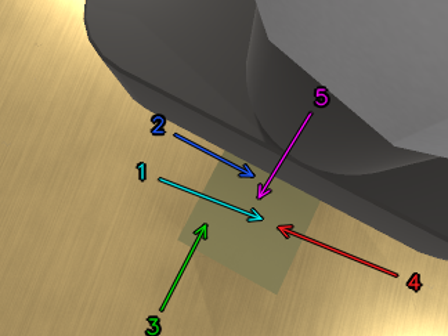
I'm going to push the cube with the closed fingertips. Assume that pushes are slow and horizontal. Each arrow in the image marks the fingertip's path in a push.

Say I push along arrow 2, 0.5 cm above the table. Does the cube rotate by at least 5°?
Yes
